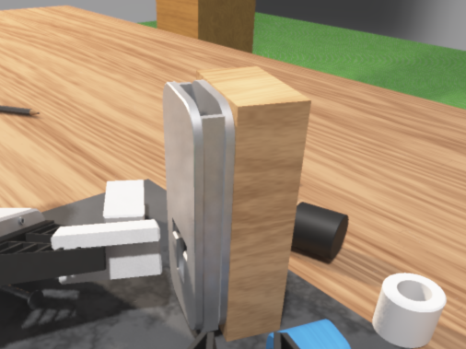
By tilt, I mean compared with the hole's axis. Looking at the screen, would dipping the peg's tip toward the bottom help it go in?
No
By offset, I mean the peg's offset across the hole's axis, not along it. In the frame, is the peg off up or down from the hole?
up
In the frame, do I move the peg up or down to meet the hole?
down
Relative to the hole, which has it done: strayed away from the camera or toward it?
away
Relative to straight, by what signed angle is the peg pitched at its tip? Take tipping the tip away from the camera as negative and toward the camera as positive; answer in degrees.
+6°
